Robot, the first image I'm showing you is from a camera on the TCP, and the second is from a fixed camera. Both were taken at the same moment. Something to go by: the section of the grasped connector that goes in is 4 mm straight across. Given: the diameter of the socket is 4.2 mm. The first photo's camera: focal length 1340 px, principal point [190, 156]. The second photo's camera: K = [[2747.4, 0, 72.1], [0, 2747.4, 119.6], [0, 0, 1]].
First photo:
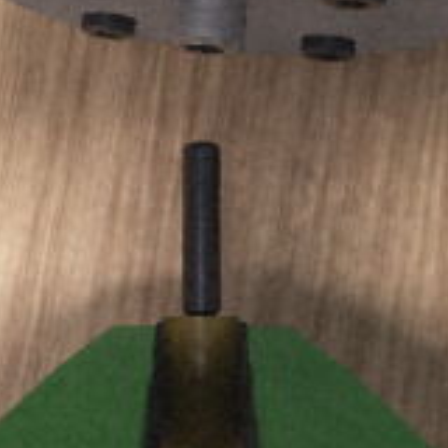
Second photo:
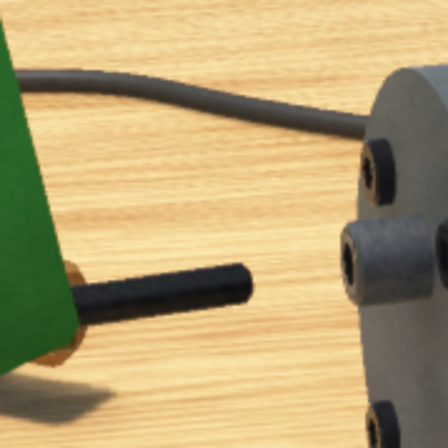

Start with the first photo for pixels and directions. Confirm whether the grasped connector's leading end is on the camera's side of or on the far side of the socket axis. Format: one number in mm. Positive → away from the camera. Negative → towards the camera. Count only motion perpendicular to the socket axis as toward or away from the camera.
0.5

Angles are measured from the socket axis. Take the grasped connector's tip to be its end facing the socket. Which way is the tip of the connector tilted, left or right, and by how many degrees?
Left, 6 degrees

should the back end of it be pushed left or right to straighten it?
left

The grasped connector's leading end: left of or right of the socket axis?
right
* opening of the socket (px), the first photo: [204, 48]
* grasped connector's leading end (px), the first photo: [201, 143]
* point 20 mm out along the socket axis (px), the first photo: [184, 237]
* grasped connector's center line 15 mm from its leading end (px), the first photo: [201, 287]
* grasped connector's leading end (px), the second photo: [249, 282]
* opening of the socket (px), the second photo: [349, 264]
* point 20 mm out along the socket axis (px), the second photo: [142, 284]
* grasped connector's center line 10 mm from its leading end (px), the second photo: [147, 296]
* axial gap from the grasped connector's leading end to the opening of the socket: 9.9 mm
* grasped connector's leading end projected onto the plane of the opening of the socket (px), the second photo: [351, 272]
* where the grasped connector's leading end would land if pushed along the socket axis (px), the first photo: [211, 50]

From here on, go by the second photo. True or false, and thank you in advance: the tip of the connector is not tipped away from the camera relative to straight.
False

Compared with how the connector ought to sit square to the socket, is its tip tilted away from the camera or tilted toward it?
Away from the camera

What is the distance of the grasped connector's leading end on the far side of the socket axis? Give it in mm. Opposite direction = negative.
-0.5
